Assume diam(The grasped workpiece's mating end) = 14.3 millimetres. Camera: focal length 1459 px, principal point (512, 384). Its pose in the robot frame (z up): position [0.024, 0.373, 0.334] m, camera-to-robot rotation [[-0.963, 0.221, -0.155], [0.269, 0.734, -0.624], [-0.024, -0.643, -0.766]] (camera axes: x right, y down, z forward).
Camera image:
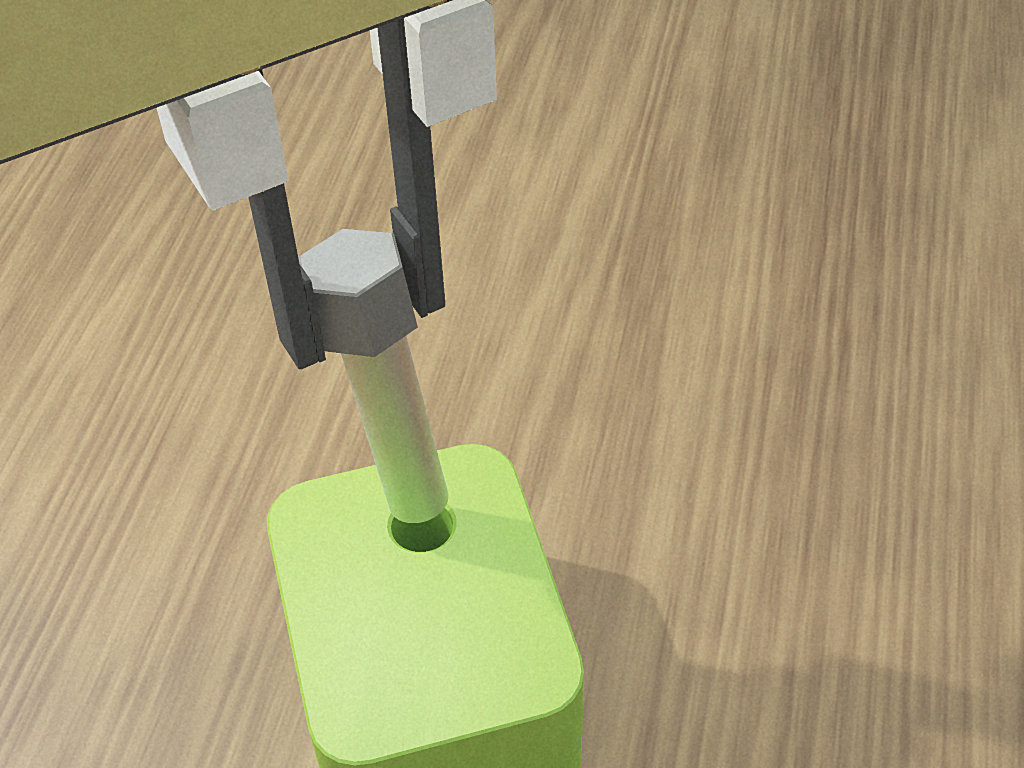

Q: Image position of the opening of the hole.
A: (421, 524)
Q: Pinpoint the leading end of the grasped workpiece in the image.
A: (419, 503)
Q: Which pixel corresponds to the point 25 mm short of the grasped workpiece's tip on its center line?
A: (398, 429)
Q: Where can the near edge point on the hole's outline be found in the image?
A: (425, 549)
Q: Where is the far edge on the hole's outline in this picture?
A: (418, 498)
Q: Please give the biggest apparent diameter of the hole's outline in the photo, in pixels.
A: 62
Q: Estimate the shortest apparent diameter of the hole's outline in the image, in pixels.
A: 51
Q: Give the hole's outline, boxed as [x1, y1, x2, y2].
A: [390, 498, 452, 549]
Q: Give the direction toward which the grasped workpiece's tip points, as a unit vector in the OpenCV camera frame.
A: [0.15, 0.72, 0.68]
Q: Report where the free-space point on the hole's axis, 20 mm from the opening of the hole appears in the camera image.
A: (415, 474)
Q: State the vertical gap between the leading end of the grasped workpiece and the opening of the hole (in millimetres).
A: 8.7
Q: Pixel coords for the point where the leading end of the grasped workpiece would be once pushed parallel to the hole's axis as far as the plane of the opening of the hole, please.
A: (422, 524)
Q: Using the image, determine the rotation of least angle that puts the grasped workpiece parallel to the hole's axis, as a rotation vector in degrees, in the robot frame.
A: [-8, -5, 0]
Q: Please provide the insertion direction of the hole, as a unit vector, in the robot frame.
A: [0.00, 0.00, -1.00]
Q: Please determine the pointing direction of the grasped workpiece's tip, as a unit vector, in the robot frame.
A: [-0.09, 0.14, -0.99]
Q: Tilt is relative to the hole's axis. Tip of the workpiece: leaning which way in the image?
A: Right
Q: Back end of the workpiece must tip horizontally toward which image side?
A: Right
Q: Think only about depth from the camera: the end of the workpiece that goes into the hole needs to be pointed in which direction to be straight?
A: Away from the camera
